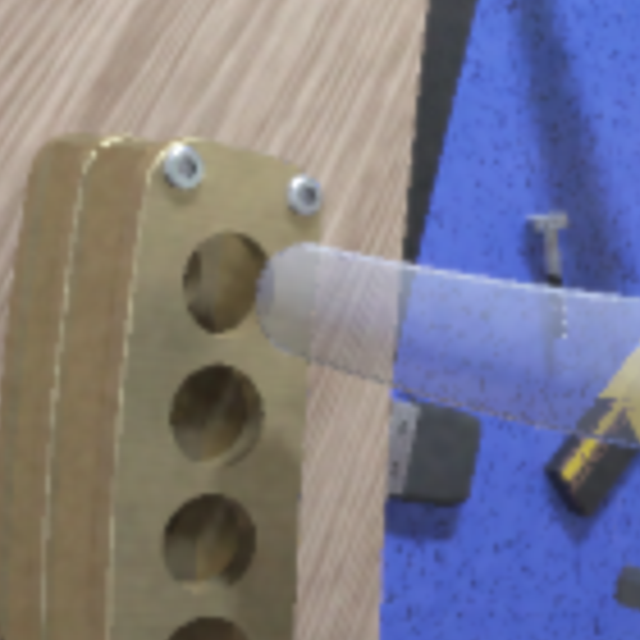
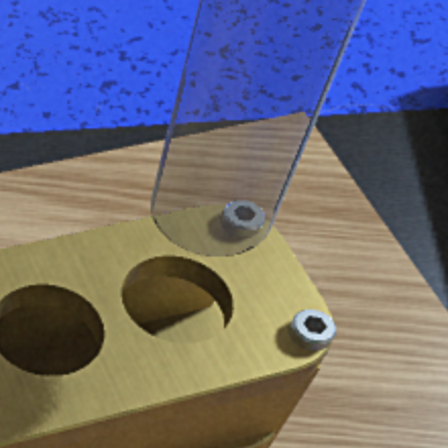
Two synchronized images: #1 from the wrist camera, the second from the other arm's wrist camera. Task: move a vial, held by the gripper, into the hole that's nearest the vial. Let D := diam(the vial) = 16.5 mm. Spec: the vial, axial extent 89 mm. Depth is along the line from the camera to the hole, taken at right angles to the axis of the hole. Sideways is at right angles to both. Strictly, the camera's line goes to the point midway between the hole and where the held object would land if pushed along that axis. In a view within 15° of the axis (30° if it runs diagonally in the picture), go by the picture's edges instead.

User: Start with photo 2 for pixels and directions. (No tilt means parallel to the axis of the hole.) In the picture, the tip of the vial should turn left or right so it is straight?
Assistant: left

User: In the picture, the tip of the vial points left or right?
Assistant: right

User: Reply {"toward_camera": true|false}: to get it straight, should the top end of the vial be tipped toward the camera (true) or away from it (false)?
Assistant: {"toward_camera": false}
